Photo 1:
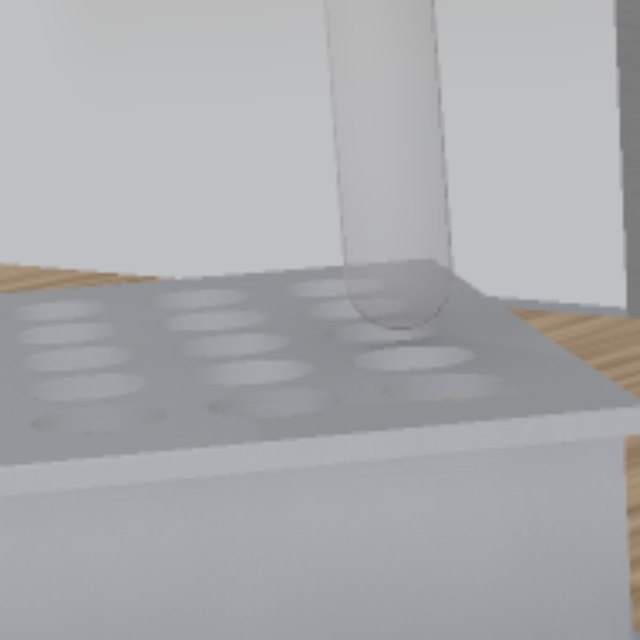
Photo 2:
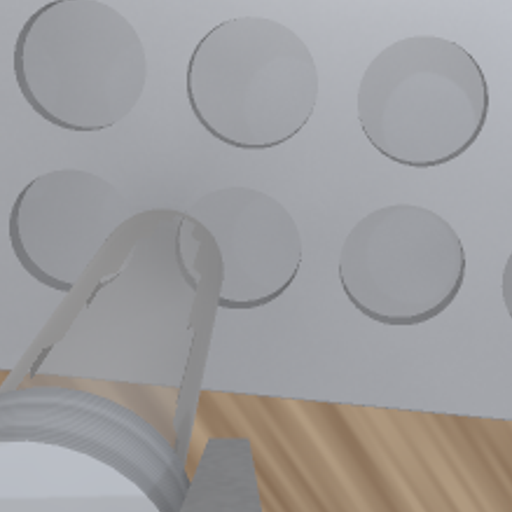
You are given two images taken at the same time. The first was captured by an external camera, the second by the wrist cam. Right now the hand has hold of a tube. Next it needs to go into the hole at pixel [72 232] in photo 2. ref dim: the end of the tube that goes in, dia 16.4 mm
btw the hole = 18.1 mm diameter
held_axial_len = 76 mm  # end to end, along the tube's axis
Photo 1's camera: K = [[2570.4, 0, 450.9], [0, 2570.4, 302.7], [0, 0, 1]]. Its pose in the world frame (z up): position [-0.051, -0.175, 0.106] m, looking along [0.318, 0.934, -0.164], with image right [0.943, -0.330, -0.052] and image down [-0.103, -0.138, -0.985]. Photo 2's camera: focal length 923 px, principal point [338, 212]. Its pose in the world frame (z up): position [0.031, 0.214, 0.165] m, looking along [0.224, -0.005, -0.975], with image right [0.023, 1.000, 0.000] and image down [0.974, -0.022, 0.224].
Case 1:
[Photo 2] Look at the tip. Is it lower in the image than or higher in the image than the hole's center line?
Lower
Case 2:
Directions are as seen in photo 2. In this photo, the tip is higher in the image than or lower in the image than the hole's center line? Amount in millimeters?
2.8 mm lower
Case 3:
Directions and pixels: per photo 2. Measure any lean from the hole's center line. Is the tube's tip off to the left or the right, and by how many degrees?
The left, 4°
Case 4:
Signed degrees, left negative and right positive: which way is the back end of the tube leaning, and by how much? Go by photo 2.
+4°
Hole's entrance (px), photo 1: [413, 357]
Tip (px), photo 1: [402, 329]
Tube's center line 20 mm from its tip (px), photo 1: [393, 196]
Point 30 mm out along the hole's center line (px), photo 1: [401, 152]
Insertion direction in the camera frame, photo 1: [0.05, 0.99, 0.16]
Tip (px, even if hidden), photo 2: [168, 254]
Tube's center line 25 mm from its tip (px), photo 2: [143, 312]
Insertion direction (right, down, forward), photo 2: [0.00, -0.22, 0.97]
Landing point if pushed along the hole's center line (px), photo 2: [170, 250]
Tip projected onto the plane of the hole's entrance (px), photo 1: [403, 341]
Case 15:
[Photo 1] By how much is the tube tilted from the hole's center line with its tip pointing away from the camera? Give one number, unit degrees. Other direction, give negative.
-3
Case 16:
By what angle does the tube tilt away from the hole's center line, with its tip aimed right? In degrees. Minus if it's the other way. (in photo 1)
1
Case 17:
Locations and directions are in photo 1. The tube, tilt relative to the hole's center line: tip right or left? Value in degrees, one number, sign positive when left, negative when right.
-1
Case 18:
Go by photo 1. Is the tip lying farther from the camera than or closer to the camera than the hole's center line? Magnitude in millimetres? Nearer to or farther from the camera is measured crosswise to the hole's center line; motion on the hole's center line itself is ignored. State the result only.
14.1 mm farther
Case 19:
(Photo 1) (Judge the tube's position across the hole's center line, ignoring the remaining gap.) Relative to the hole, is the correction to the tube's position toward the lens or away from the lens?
Toward the lens
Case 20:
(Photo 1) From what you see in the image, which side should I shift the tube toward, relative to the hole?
The right
